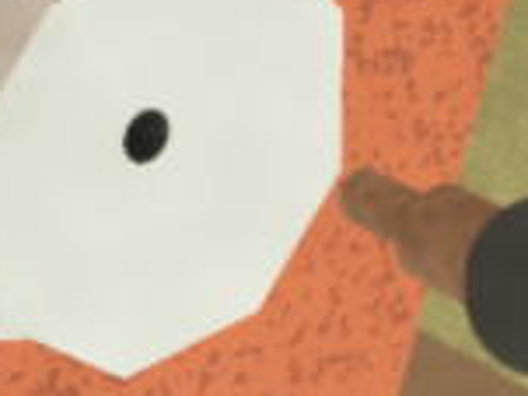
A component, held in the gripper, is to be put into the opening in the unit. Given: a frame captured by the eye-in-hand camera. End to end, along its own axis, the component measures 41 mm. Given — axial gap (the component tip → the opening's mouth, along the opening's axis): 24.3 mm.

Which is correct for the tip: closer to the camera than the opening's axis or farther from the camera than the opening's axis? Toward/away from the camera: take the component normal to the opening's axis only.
Farther
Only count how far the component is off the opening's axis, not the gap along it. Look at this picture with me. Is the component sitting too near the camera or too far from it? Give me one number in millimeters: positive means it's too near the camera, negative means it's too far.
-6.3 mm
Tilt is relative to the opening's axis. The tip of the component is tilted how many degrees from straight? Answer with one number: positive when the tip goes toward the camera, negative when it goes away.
-5.7°
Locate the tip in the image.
(358, 193)
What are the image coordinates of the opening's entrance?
(146, 136)
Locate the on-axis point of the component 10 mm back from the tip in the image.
(429, 229)
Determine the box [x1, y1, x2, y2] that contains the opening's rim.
[123, 108, 169, 164]
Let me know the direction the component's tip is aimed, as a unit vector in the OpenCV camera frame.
[-0.52, -0.38, 0.76]
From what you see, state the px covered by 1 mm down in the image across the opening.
9.4
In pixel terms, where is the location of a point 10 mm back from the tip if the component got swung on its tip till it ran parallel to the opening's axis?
(436, 230)
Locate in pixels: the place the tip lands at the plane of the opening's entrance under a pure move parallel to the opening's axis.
(202, 119)
